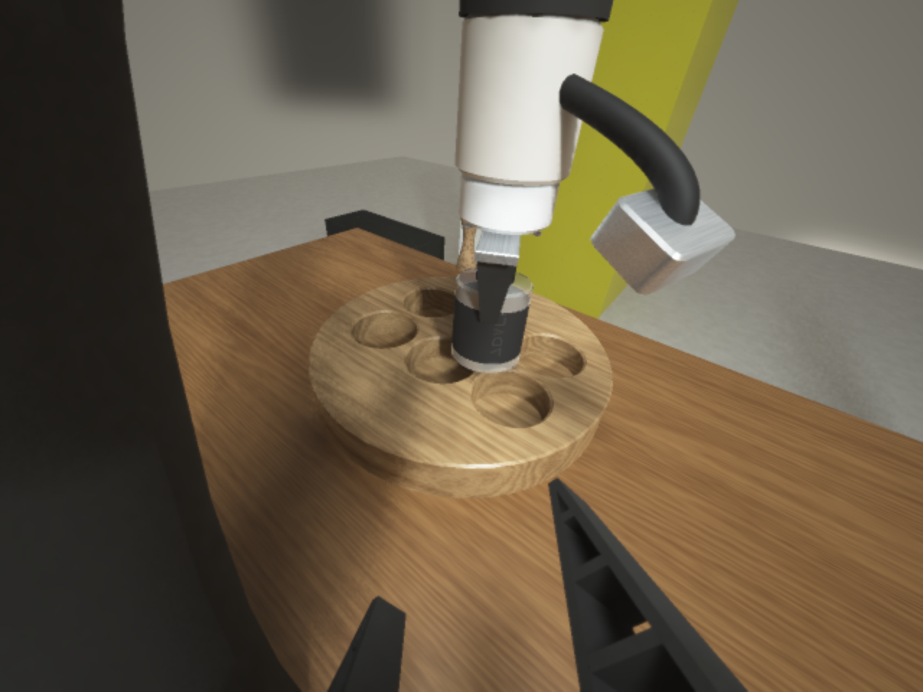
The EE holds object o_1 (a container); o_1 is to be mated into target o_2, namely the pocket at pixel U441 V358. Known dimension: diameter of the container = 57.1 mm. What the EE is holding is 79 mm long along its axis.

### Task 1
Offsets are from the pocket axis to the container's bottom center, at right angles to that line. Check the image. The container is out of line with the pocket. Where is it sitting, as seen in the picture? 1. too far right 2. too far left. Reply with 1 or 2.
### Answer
1
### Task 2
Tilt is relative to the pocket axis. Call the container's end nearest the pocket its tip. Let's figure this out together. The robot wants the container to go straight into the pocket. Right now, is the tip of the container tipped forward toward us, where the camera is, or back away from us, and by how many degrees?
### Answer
Forward toward us, 4 degrees.
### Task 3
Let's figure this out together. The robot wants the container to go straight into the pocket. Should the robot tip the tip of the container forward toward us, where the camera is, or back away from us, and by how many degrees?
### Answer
Back away from us, 4 degrees.
